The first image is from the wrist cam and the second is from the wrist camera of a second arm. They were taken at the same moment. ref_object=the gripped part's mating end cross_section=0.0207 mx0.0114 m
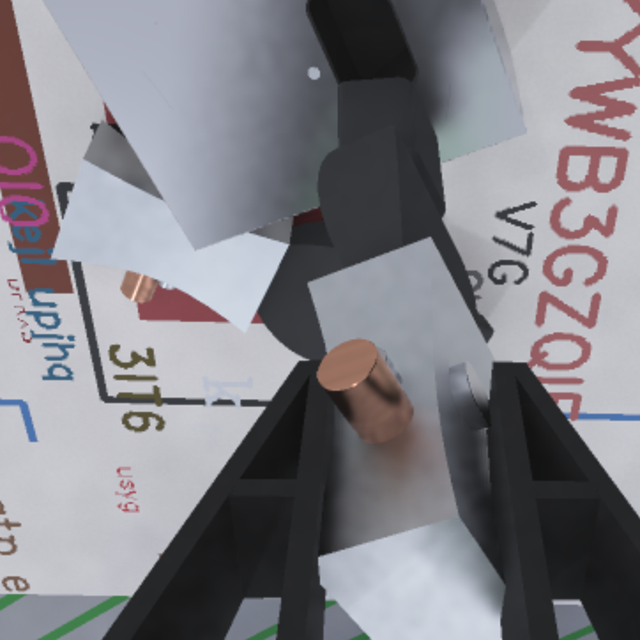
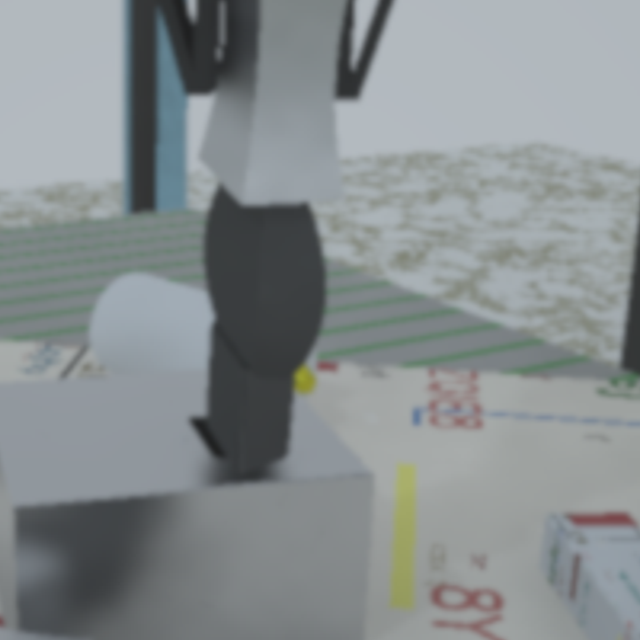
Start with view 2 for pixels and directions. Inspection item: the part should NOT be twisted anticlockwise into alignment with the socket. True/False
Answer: True
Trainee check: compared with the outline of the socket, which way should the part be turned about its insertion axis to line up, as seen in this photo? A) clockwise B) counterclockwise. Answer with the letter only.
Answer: A
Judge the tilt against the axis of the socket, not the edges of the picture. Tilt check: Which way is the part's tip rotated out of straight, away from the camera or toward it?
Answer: The tip is rotated 6.9° away from the camera.
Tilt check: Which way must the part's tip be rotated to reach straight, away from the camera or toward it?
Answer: The tip must be rotated 6.9° toward the camera.
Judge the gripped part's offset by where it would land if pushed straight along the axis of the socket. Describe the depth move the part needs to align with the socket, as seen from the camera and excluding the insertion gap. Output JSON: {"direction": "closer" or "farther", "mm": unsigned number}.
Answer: {"direction": "farther", "mm": 10.9}
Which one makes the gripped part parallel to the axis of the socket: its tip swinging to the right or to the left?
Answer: Right
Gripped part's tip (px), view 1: (392, 120)
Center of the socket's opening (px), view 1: (367, 51)
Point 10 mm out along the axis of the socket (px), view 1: (366, 77)
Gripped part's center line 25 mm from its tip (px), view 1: (399, 211)
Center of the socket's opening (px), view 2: (232, 434)
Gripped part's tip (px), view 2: (249, 444)
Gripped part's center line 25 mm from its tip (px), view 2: (258, 318)
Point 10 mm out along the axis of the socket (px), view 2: (234, 385)
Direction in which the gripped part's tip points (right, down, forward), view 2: [-0.05, 0.89, 0.45]
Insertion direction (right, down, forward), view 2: [-0.02, 0.94, 0.34]
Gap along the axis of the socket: 2.6 mm
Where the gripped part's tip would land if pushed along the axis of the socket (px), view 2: (248, 457)
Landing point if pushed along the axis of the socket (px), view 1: (393, 113)
